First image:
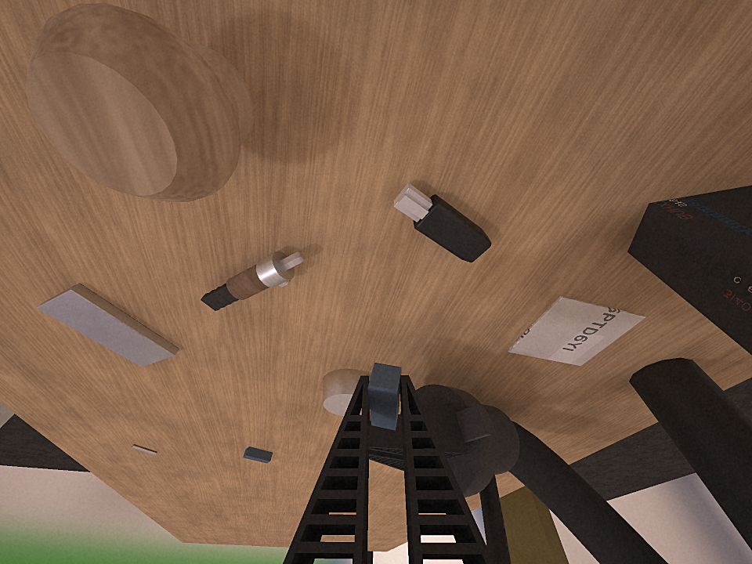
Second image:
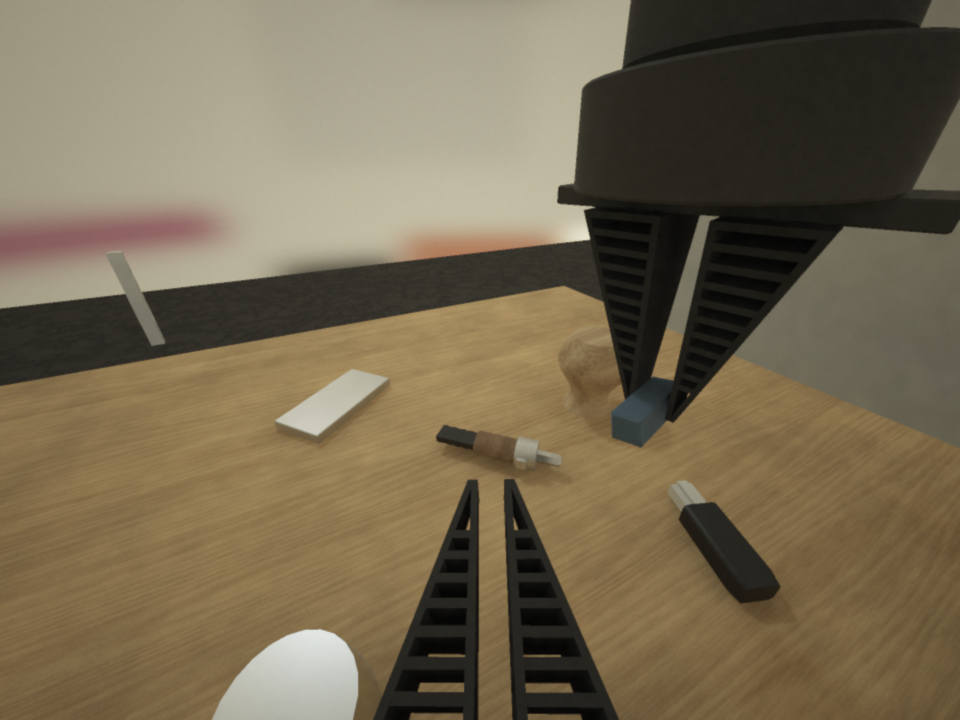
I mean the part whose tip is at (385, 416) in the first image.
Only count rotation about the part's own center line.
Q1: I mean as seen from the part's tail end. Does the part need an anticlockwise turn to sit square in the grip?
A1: Yes
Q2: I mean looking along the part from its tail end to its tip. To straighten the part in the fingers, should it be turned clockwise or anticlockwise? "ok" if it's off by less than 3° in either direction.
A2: Anticlockwise
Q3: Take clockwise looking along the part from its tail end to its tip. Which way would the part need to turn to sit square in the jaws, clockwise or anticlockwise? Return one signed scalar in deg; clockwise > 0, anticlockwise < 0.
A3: -12
